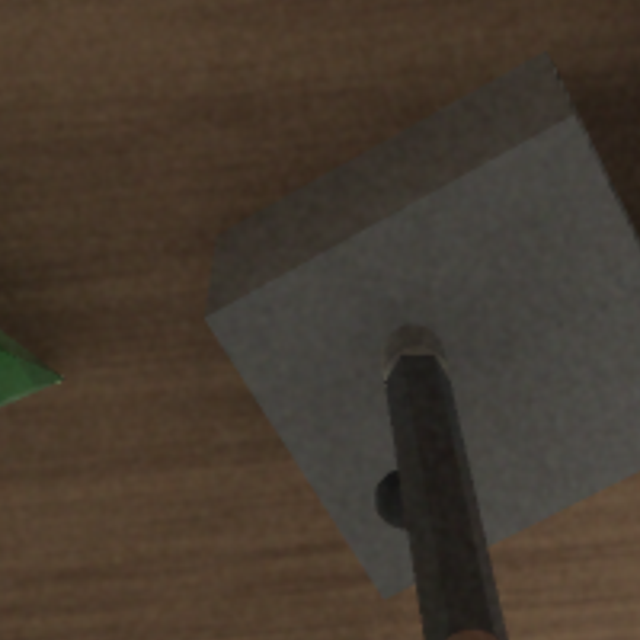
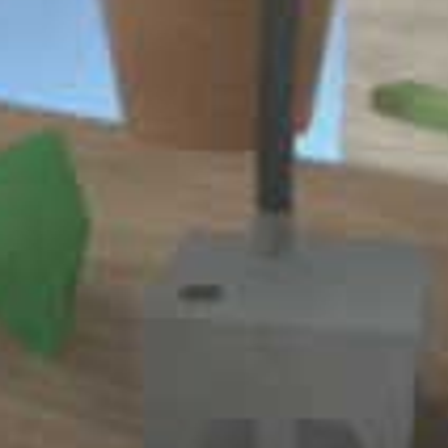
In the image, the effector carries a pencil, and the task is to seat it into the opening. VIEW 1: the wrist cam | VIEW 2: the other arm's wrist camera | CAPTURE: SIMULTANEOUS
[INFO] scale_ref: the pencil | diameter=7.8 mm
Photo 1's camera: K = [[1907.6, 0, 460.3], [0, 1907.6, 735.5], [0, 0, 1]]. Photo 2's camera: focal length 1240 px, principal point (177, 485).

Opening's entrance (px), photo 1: (407, 498)
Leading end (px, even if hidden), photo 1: (411, 351)
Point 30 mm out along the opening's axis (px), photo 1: (417, 611)
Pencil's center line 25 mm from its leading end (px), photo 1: (428, 440)
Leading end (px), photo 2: (273, 249)
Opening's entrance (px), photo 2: (202, 292)
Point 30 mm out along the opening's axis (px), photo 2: (199, 131)
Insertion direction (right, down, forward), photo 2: [0.03, 0.85, 0.53]
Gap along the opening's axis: 2.2 mm
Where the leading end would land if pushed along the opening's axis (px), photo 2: (273, 260)
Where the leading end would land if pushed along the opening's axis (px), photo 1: (411, 345)
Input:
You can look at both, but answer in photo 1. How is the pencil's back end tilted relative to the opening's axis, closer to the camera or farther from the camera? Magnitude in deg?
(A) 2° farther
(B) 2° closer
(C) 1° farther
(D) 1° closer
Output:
A
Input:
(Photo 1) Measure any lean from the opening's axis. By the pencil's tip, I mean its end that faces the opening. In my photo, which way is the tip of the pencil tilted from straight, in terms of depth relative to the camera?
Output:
Toward the camera
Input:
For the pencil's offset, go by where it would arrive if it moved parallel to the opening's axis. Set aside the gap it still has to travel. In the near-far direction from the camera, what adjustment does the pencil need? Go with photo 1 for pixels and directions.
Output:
Move it farther from the camera.
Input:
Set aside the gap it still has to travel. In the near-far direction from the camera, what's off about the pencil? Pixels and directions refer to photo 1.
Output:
It's too near the camera.
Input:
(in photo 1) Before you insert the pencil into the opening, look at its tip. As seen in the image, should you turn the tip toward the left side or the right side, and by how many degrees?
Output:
The right side, 2 degrees
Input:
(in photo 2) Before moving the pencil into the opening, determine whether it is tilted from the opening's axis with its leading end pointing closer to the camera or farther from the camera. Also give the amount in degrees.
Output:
3° farther
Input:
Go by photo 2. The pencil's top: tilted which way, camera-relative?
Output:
Toward the camera.
